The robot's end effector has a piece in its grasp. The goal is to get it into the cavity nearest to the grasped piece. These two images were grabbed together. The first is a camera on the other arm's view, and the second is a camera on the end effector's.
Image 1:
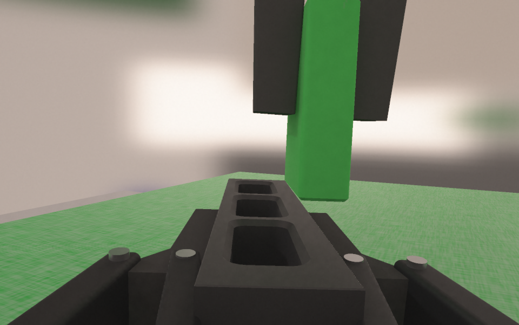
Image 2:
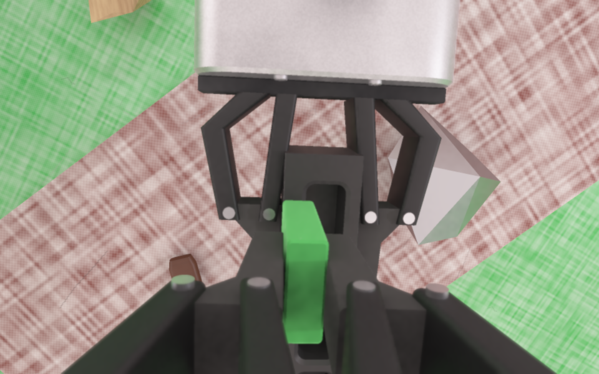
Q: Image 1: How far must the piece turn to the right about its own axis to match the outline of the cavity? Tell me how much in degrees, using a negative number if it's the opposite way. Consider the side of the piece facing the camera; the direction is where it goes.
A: 0.1

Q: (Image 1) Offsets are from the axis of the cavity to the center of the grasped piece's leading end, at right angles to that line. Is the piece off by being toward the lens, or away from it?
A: Away from the lens, 2 mm.

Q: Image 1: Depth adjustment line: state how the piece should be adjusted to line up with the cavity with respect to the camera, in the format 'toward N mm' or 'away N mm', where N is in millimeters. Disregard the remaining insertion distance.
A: toward 2 mm
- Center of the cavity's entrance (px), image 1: (263, 237)
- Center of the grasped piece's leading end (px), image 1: (311, 190)
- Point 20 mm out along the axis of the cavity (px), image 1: (267, 154)
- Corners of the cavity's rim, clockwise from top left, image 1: (234, 219), (286, 221), (305, 263), (229, 261)
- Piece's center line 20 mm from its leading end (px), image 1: (316, 107)
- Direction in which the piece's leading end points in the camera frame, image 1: [-0.04, 1.00, 0.08]
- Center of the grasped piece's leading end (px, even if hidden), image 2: (296, 240)
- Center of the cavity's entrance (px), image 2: (324, 228)
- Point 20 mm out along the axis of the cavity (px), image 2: (331, 246)
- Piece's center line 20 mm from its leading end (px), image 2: (300, 263)
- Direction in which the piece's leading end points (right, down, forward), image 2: [-0.06, -0.22, 0.97]
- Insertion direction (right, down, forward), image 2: [-0.06, -0.21, 0.98]
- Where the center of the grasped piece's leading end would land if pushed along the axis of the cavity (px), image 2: (294, 230)
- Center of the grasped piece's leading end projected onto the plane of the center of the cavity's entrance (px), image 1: (309, 238)
